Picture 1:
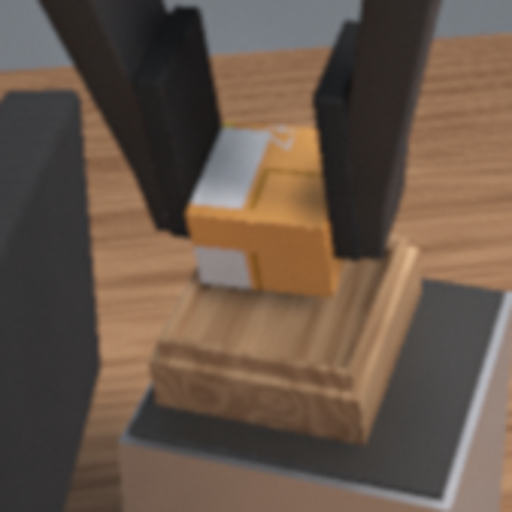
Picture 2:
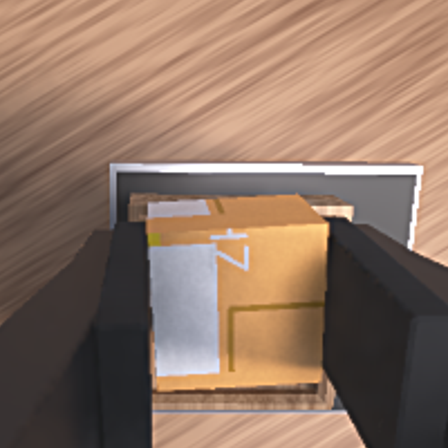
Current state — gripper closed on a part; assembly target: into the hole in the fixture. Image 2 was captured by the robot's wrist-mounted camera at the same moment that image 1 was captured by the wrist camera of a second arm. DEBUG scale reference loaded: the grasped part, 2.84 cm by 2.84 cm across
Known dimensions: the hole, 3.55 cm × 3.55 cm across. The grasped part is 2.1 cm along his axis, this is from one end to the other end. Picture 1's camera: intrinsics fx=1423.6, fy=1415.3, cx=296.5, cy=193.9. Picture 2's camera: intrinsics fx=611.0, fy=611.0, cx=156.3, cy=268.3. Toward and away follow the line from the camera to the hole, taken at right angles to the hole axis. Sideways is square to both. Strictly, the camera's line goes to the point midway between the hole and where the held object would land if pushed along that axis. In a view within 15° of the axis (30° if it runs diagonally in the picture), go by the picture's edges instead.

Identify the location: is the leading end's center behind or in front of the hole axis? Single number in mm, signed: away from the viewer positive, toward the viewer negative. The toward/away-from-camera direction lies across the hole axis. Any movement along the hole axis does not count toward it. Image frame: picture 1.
+11.8
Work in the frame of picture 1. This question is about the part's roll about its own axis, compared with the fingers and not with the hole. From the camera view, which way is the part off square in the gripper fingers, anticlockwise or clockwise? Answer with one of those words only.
anticlockwise
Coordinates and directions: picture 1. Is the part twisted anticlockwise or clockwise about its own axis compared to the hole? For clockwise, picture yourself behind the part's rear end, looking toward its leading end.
anticlockwise
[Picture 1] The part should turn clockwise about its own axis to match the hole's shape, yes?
yes
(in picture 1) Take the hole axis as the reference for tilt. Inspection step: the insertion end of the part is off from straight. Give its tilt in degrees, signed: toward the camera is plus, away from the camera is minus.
-3°
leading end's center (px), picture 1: (284, 241)
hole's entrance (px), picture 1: (285, 286)
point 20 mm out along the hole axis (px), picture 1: (276, 215)
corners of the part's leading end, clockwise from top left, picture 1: (238, 190), (362, 202), (333, 298), (201, 283)
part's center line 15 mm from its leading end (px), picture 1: (275, 191)
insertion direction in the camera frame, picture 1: [0.09, 0.76, 0.65]
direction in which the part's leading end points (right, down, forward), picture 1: [0.11, 0.72, 0.69]
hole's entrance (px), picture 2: (239, 319)
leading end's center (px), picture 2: (224, 269)
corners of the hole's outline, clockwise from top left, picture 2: (153, 233), (333, 234), (319, 397), (152, 397)
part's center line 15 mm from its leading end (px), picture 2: (234, 298)
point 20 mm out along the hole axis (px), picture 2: (256, 360)
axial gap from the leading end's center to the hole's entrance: 2.0 mm
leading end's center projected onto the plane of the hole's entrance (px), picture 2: (222, 266)
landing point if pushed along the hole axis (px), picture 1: (284, 248)
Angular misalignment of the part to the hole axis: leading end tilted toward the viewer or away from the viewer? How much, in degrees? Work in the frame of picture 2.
3 degrees toward
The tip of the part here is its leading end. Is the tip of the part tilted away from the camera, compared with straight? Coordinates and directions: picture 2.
No
